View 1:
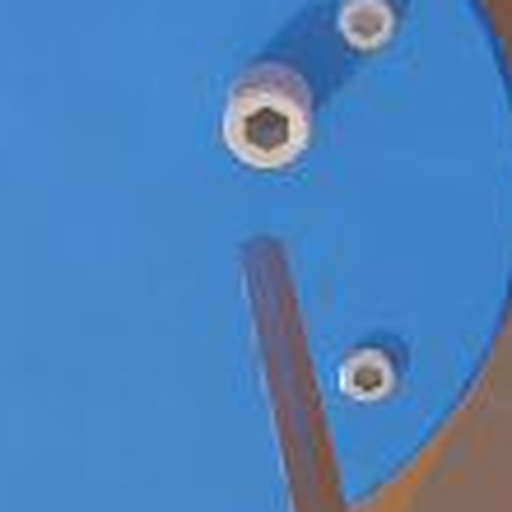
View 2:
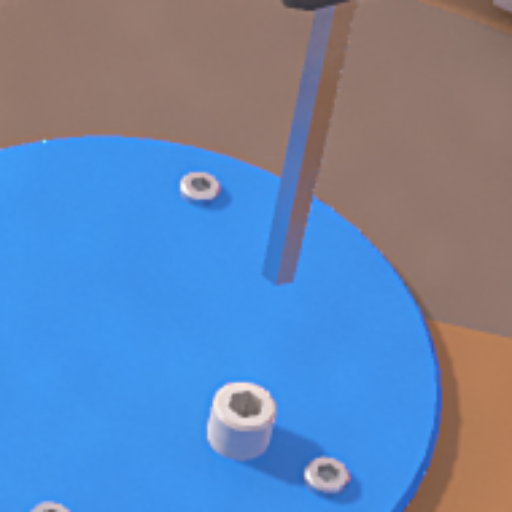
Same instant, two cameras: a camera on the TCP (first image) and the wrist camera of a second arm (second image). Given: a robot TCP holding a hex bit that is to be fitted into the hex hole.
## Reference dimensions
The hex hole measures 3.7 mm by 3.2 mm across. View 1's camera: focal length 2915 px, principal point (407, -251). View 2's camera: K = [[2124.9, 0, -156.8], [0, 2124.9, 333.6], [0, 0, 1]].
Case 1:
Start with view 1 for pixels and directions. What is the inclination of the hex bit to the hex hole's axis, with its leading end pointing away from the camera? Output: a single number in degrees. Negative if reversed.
-5
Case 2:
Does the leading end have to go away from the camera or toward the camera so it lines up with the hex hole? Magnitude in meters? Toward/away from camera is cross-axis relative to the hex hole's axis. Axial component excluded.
toward, 0.0002 m
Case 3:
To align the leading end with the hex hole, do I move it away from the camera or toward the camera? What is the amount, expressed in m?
toward, 0.0002 m
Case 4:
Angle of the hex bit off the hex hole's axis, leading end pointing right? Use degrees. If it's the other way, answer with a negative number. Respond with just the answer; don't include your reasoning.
-10
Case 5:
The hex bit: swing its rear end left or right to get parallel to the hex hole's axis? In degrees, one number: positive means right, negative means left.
-10
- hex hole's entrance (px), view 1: (267, 129)
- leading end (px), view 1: (260, 252)
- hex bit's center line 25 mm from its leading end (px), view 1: (310, 477)
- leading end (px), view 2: (279, 272)
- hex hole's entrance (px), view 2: (245, 404)
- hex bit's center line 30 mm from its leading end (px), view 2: (320, 78)
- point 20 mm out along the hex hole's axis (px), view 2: (278, 270)
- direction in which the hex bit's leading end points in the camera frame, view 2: [0.06, 0.50, 0.87]
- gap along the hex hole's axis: 0.0204 m
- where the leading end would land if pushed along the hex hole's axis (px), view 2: (245, 408)
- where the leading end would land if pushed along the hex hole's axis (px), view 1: (274, 132)
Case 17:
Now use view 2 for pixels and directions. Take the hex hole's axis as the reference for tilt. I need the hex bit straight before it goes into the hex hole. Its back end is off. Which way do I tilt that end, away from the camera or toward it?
Away from the camera.
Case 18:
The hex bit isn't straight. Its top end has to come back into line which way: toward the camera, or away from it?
away
